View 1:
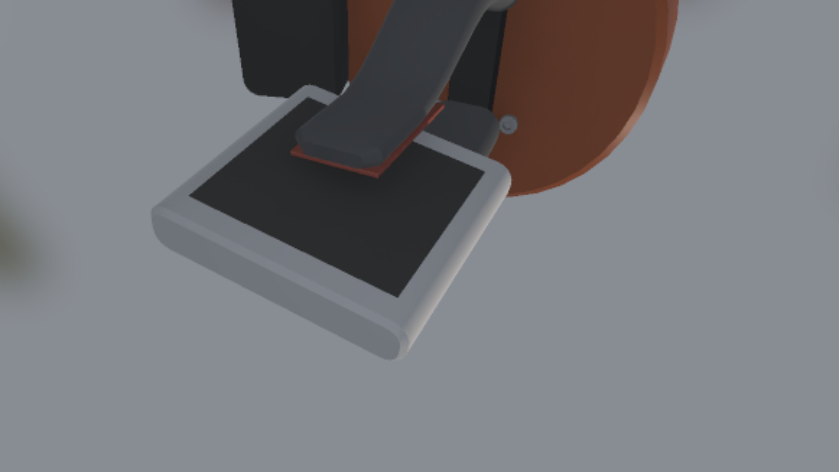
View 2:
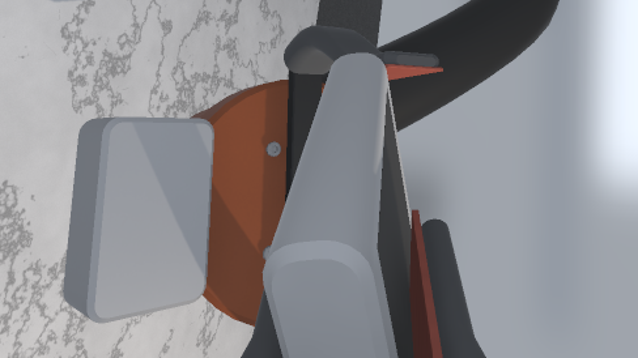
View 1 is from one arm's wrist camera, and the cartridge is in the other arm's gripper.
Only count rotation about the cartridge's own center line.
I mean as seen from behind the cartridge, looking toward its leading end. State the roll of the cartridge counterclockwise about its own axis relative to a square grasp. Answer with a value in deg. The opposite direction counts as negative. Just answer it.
10
